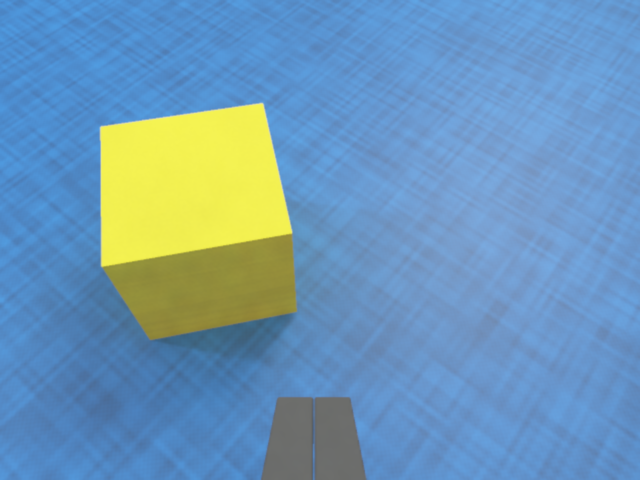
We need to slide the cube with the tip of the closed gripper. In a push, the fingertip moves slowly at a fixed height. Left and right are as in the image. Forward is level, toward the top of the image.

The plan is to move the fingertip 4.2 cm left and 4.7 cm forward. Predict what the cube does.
It slides, and turns clockwise by about 35° (seen from above).

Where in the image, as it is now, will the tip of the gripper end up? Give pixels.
(134, 212)
